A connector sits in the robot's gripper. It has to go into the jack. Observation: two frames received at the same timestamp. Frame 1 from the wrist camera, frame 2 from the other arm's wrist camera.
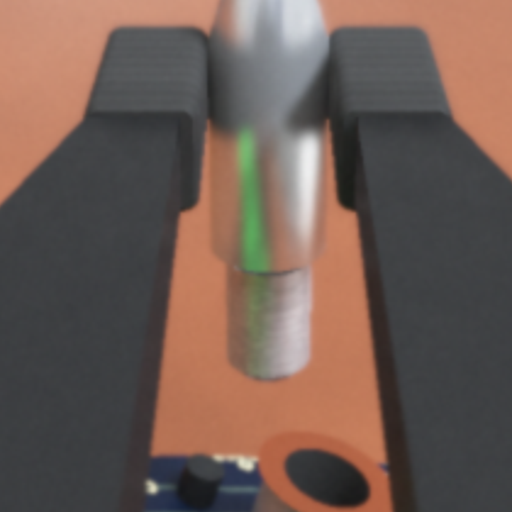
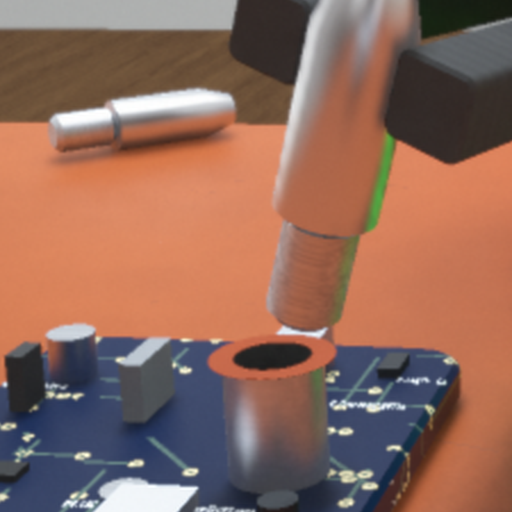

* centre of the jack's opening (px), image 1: (327, 478)
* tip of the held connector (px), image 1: (268, 365)
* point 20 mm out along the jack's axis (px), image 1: (390, 312)
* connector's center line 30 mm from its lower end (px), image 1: (268, 96)
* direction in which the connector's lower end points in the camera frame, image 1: [0.00, 0.96, 0.29]
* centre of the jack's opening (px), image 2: (272, 356)
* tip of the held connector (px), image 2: (301, 318)
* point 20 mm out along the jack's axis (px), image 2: (262, 195)
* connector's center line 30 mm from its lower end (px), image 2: (354, 78)
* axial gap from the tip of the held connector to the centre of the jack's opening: 8 mm
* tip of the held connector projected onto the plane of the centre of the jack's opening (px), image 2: (305, 382)
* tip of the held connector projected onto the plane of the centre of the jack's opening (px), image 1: (245, 427)
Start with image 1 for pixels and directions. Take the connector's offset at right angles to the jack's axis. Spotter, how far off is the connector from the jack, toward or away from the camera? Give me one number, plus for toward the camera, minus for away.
-3 mm
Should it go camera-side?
Yes.
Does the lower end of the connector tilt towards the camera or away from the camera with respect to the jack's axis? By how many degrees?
away, 4°
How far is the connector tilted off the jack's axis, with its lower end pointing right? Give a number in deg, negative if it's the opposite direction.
17
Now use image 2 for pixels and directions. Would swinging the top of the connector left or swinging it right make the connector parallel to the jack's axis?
left
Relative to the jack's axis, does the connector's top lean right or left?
right
